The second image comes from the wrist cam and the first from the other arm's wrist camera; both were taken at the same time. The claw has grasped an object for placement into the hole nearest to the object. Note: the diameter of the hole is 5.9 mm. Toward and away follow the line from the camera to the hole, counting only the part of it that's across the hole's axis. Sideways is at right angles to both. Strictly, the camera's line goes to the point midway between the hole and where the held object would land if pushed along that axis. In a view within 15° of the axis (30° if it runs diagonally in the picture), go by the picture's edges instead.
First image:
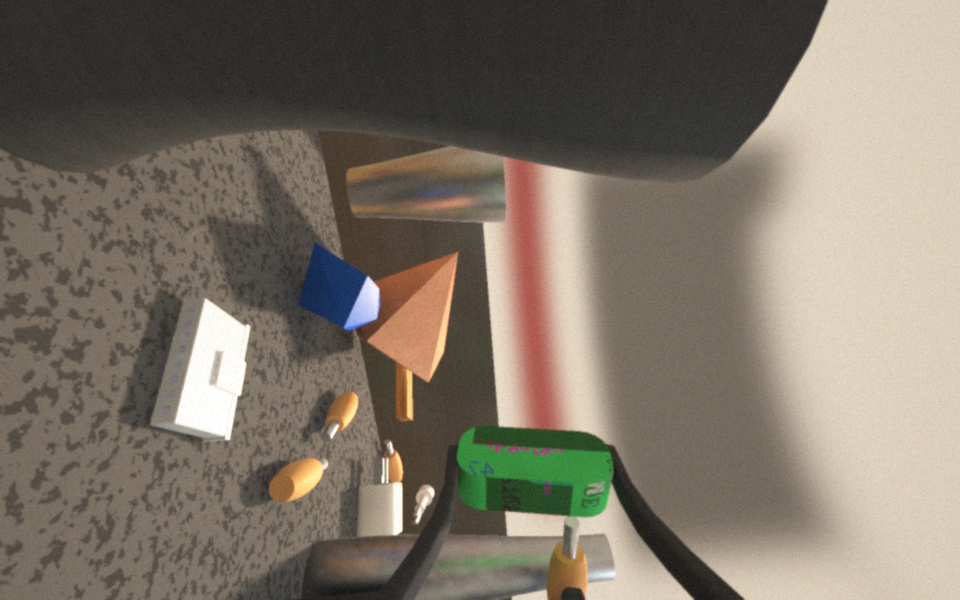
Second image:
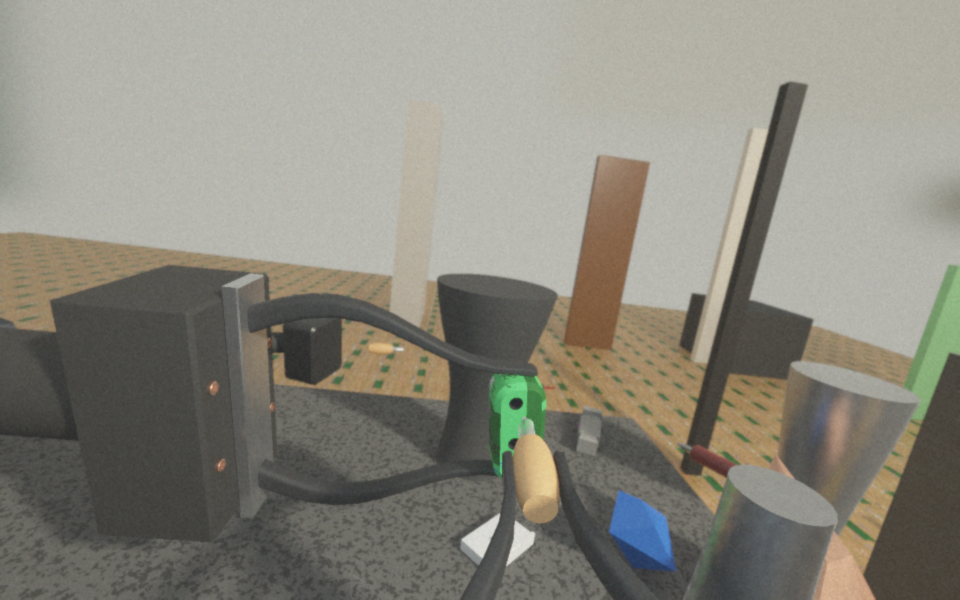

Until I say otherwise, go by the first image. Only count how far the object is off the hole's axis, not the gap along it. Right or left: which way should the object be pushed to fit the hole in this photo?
It should be pushed to the right.

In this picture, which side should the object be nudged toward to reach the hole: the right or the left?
It should be nudged toward the right.

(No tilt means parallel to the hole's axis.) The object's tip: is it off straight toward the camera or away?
Away, by 8°.

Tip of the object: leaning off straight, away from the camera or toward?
Away

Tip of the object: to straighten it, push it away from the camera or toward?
Toward

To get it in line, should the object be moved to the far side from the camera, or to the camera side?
To the camera side, 1.0 mm.

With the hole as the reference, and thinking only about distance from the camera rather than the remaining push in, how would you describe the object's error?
Further from the camera than the target

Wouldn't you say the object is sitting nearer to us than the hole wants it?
No
